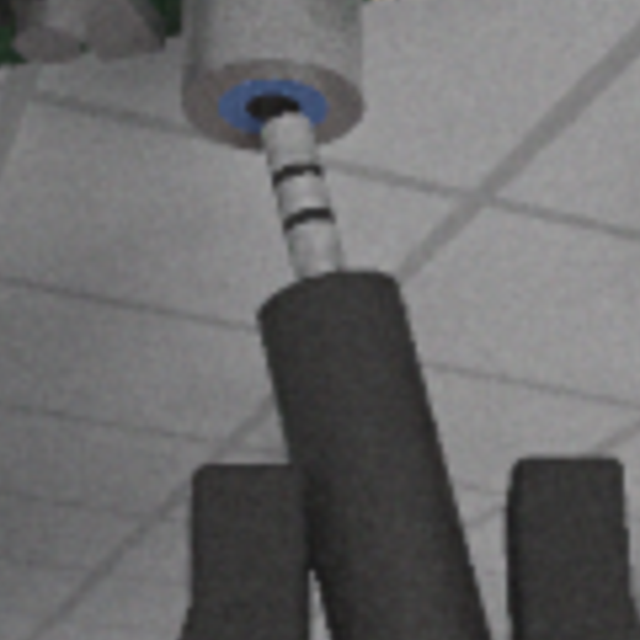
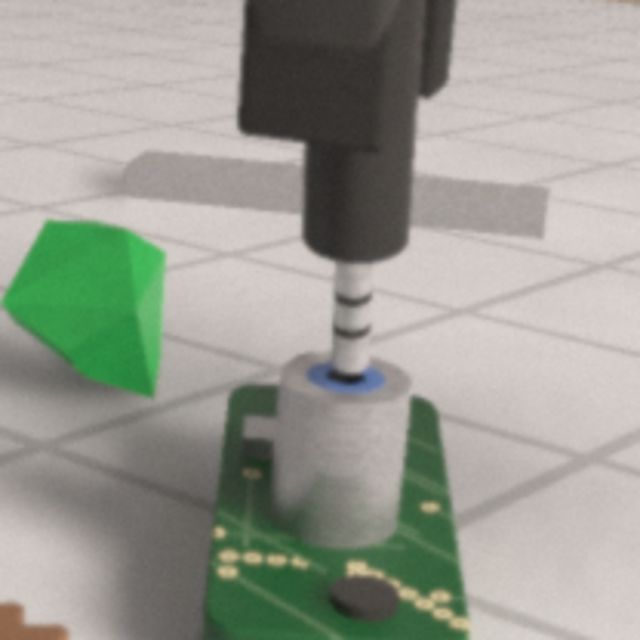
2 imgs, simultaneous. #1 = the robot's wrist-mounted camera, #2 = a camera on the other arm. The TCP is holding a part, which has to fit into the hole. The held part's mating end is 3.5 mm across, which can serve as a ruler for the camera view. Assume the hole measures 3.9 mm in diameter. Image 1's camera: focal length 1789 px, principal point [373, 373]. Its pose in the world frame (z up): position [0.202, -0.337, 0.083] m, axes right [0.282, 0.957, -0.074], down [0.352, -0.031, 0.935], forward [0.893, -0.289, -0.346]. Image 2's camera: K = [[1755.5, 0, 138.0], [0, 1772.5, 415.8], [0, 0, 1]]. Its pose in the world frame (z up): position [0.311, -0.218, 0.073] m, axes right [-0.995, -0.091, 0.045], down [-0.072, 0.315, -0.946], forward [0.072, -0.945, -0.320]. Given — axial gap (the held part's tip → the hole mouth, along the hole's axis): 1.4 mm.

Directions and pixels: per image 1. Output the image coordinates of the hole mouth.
[273, 107]
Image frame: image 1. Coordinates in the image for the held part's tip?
[284, 122]
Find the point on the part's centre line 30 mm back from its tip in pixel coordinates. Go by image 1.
[384, 532]
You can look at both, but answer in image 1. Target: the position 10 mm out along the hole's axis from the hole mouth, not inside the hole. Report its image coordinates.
[272, 238]
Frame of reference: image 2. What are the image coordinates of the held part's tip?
[349, 366]
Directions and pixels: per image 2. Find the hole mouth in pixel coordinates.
[345, 377]
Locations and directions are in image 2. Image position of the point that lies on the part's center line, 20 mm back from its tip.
[358, 176]
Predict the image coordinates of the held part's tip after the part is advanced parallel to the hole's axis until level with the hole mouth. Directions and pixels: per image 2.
[348, 381]
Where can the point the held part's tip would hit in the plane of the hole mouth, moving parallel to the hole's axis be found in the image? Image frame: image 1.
[284, 103]
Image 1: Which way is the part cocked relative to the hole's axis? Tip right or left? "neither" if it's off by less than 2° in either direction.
Left
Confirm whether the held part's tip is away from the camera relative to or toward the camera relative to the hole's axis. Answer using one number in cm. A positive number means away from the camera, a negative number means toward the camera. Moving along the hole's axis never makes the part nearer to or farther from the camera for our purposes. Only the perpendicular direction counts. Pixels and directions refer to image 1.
-0.1
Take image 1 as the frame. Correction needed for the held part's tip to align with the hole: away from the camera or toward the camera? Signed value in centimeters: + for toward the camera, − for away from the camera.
-0.1
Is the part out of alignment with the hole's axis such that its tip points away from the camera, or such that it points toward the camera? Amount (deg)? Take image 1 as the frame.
Away, 1°
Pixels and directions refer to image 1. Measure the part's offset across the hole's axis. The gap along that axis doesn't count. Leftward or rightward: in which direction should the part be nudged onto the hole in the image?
Leftward
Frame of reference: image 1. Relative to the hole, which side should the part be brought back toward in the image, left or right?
Left
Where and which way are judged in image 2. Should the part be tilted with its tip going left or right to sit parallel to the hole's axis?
Left
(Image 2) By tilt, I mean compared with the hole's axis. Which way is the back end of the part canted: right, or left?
It's canted left.
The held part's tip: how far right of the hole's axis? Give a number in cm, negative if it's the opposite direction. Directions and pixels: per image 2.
0.0
